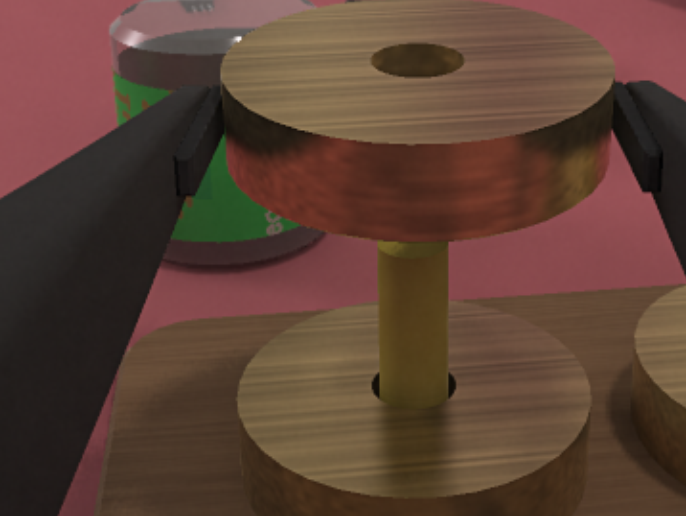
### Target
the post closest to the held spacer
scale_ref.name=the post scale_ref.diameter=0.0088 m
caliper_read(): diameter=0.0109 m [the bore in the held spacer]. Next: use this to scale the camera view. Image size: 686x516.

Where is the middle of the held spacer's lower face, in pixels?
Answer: (417, 147)

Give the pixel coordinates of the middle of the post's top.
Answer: (412, 242)

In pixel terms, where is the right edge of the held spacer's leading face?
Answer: (606, 147)

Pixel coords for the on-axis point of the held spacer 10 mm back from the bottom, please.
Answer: (417, 70)

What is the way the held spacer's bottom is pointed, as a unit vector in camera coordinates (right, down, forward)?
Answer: [0.00, 0.92, 0.38]

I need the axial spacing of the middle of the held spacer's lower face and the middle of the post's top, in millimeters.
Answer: 12.9

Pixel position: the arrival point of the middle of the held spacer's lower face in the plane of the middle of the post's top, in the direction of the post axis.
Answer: (418, 245)

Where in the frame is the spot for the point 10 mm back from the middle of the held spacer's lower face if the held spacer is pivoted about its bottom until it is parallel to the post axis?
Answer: (417, 68)

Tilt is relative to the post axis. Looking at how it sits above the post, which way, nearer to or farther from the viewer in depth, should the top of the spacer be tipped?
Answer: Away from the viewer

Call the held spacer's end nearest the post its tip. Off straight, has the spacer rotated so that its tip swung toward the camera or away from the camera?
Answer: Away from the camera

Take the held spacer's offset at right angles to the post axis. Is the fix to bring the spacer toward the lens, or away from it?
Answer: Away from the lens, 1.0 mm.

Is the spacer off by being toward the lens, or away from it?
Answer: Toward the lens, 1.0 mm.

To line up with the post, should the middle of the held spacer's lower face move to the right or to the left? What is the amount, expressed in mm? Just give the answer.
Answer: 0.7 mm left

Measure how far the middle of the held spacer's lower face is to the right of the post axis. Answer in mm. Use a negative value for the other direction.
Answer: 0.7

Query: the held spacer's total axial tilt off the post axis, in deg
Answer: 4
